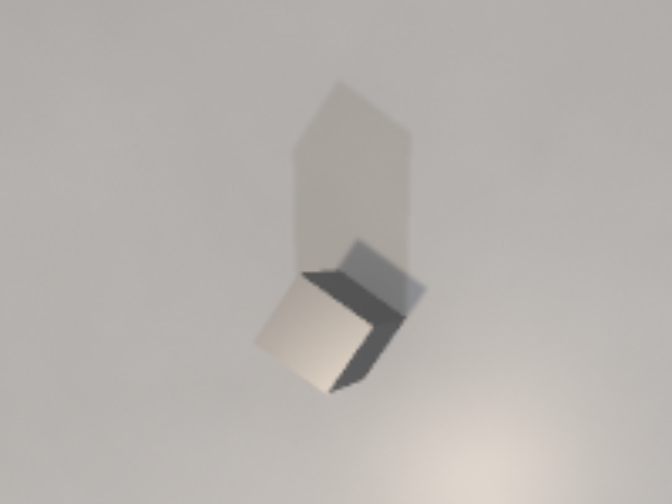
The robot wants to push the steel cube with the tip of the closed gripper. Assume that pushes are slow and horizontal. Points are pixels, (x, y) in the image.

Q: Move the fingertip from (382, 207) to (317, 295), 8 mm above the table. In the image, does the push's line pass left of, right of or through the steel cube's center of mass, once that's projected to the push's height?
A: Left of it

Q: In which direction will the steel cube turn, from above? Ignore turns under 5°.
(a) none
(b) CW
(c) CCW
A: c
